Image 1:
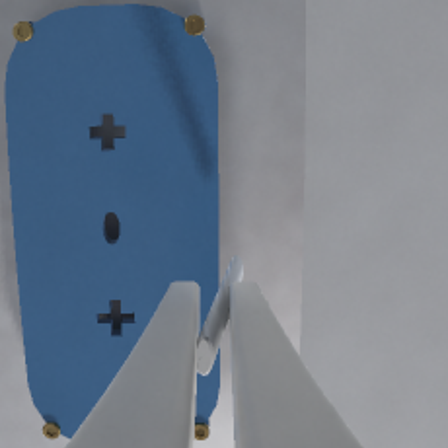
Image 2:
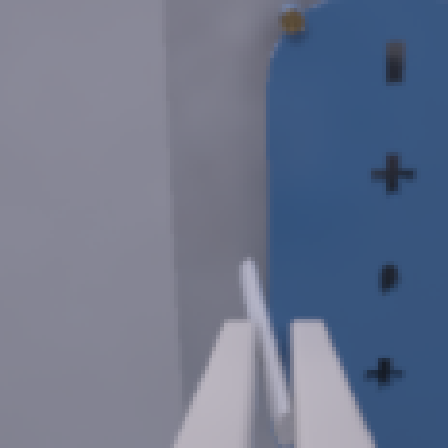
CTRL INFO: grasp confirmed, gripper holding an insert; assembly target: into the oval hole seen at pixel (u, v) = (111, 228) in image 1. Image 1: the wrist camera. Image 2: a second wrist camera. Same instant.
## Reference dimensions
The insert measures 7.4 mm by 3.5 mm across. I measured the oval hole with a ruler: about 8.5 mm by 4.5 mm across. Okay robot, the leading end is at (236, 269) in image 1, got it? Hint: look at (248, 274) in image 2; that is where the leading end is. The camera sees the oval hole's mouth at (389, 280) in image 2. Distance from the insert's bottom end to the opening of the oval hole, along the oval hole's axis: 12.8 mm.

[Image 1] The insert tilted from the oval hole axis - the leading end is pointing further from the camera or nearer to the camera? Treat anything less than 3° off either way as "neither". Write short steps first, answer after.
Leading end at (236, 269)
50 mm back along its center line: (208, 344)
If it were straight, that would be at (243, 353)
The difference has a component of 2.5 px nearer to the camera
At about 5.17 px/mm, that's 2.5 / 5.17 = 0.5 mm
Its back end leans asin(0.5 / 50) = 1° that way, so its leading end points further from the camera
Answer: neither
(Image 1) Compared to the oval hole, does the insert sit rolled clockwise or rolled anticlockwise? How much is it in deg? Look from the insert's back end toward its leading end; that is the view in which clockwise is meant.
0°
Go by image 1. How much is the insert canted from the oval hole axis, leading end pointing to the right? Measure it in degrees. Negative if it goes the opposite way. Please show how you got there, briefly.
Leading end at (236, 269)
50 mm back along its center line: (208, 344)
If it were straight, that would be at (243, 353)
The difference has a component of 36.6 px to the left
At about 5.58 px/mm, that's 36.6 / 5.58 = 6.6 mm
Its back end leans asin(6.6 / 50) = 8° that way, so its leading end points to the right
Answer: 8
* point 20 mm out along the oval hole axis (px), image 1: (100, 249)
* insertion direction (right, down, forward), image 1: [0.00, -0.30, 0.95]
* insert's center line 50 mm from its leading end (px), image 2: (280, 407)
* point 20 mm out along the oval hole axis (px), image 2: (401, 319)
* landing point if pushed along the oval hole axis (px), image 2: (250, 251)
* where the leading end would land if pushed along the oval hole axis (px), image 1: (235, 254)
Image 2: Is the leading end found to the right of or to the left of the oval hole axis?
left
